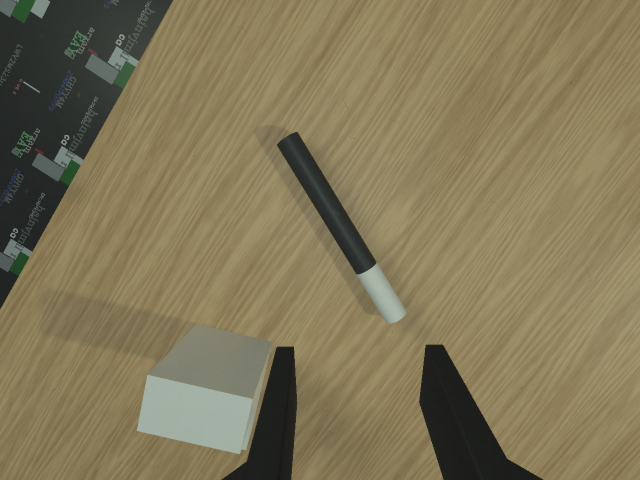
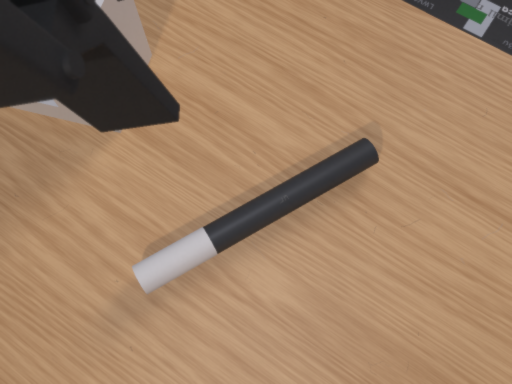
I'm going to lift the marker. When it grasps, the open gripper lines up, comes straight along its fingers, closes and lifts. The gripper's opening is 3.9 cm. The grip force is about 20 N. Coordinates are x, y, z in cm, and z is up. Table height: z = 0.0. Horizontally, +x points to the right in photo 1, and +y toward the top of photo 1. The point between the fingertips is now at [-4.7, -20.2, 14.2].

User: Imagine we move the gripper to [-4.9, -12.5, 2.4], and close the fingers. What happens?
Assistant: The fingers miss it, and close on air.

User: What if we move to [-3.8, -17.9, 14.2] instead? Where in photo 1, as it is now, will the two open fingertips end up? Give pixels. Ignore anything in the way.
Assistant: [324, 302] and [454, 300]

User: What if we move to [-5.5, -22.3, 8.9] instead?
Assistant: [288, 360] and [372, 359]

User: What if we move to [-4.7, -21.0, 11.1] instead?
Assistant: [301, 354] and [399, 353]

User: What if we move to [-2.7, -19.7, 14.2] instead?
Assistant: [361, 360] and [489, 359]

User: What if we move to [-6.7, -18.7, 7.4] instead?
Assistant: [265, 276] and [344, 275]

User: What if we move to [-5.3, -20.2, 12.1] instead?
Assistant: [283, 347] and [389, 346]

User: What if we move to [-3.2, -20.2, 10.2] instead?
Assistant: [339, 328] and [432, 326]

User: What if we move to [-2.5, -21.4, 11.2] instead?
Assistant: [356, 365] and [455, 363]
